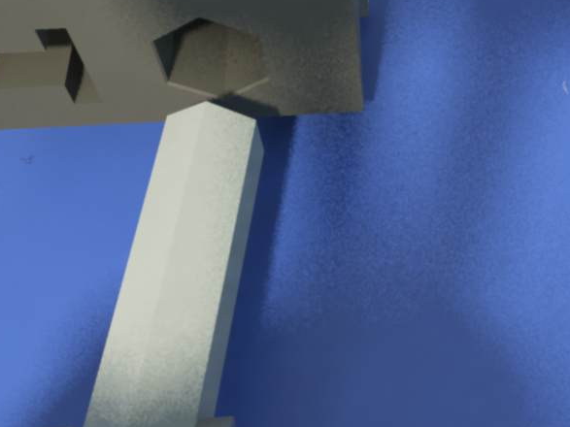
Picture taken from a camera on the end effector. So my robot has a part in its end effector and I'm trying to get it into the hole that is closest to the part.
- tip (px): [216, 133]
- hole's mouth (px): [212, 61]
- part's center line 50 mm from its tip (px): [167, 351]
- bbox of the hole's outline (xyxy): [155, 21, 266, 97]
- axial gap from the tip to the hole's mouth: 13 mm
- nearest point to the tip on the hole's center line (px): [208, 107]
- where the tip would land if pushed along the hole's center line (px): [219, 88]
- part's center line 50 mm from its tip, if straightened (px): [201, 351]

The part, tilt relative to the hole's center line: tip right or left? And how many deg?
right, 7°

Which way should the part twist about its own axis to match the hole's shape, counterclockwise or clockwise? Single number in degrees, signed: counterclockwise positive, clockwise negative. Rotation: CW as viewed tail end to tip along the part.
0

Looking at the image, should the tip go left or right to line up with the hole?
left

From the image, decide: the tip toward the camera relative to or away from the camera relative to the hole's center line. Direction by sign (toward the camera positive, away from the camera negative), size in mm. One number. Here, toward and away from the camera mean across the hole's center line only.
-8

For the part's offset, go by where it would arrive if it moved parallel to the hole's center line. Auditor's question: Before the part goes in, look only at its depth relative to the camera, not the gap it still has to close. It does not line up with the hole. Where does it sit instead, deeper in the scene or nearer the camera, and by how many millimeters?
Deeper in the scene, 8 mm
